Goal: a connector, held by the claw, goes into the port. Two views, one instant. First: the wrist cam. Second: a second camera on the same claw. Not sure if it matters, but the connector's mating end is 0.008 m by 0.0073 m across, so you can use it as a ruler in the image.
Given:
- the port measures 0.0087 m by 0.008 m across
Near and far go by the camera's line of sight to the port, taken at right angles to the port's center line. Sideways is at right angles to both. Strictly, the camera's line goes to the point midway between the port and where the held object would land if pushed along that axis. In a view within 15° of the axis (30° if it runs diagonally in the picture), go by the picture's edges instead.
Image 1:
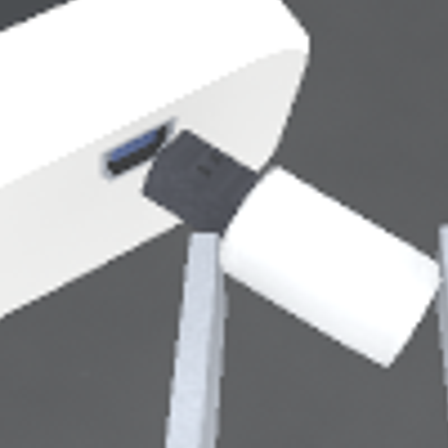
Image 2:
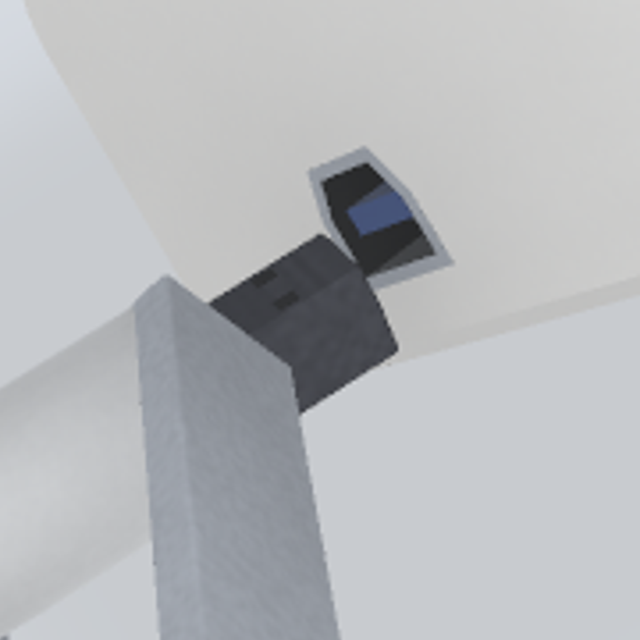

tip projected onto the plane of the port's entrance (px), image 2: (391, 260)
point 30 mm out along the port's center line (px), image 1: (272, 345)
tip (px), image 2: (357, 286)
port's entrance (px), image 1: (137, 152)
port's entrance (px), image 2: (372, 218)

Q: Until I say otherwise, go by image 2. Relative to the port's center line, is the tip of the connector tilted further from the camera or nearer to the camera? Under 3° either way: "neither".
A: nearer

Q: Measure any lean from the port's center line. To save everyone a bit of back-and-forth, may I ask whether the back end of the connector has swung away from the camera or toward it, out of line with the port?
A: Away
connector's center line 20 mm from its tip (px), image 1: (299, 248)
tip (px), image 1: (160, 162)
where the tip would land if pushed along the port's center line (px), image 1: (143, 137)
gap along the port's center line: 3.9 mm
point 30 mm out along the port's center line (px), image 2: (82, 436)

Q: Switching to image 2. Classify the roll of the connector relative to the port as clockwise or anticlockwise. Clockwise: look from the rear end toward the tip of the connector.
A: clockwise

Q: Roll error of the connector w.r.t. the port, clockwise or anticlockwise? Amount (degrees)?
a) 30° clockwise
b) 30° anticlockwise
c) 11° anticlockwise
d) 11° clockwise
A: a
